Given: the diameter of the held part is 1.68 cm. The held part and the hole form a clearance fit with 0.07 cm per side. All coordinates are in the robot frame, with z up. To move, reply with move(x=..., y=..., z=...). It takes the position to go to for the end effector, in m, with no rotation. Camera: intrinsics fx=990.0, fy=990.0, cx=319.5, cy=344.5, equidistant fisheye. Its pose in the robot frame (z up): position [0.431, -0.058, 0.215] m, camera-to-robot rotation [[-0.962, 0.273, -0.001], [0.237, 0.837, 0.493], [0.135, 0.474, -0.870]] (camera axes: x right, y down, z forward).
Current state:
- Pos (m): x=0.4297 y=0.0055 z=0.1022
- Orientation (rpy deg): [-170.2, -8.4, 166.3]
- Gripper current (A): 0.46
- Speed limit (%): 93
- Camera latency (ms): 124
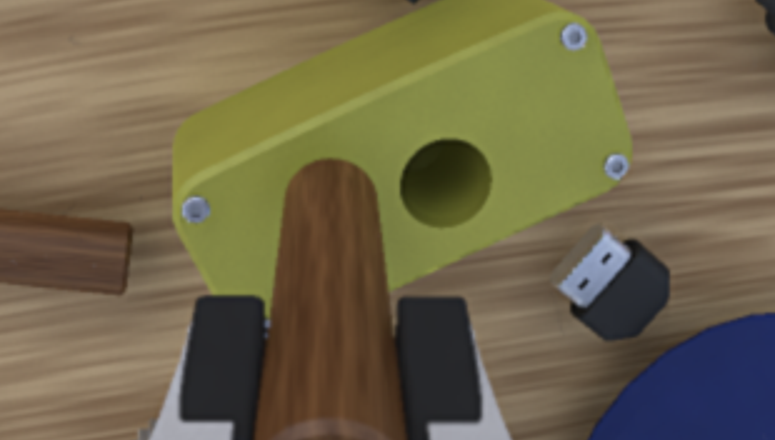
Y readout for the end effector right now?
0.0055 m
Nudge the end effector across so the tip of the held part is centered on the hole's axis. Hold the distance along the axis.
move(x=0.4074, y=0.0107, z=0.1022)
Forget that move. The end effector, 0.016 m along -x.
move(x=0.4137, y=0.0055, z=0.1022)
